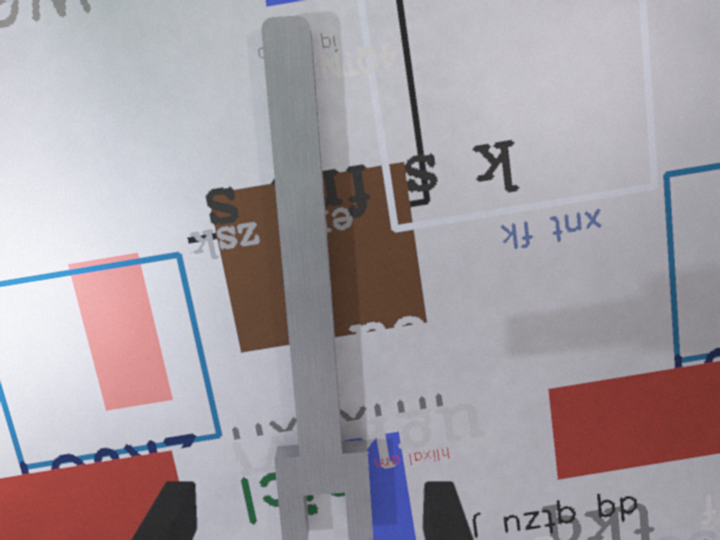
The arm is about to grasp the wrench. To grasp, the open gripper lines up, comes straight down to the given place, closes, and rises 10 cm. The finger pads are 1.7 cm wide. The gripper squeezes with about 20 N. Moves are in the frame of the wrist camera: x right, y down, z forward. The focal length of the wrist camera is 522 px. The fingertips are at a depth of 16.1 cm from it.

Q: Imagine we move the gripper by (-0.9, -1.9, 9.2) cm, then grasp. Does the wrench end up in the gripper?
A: No.
